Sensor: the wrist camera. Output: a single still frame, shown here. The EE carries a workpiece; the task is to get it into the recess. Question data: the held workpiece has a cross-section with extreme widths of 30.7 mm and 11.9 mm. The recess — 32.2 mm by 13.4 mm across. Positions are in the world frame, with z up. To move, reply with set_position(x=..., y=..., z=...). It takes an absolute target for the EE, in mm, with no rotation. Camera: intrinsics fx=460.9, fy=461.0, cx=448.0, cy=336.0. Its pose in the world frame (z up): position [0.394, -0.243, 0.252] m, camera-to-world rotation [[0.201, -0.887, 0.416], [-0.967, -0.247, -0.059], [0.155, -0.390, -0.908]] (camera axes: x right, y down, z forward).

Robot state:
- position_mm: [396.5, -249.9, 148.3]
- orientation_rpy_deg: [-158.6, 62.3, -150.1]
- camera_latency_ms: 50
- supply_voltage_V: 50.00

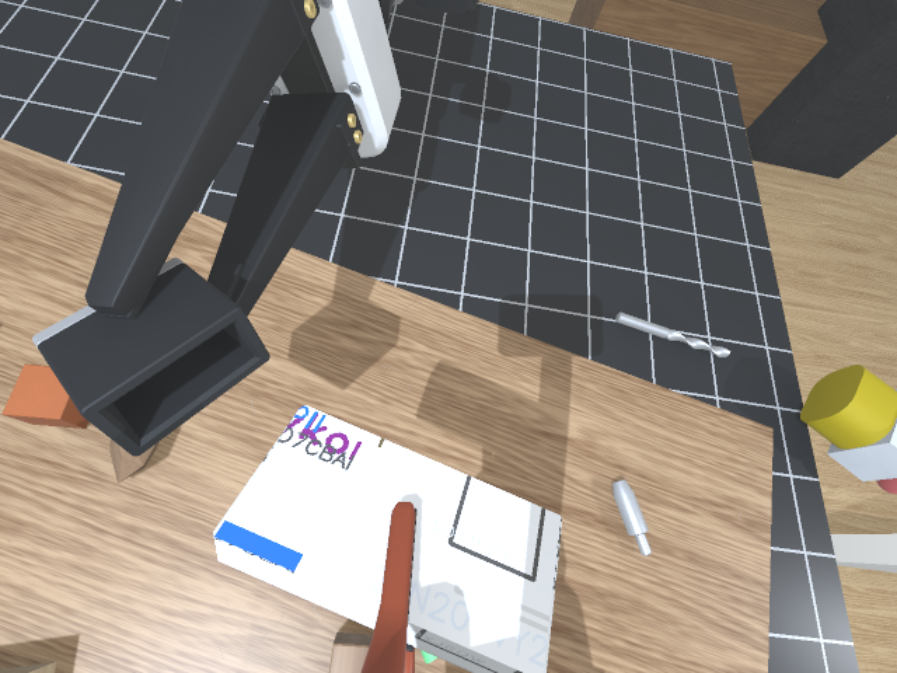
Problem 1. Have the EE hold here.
set_position(x=396.5, y=-249.9, z=148.3)
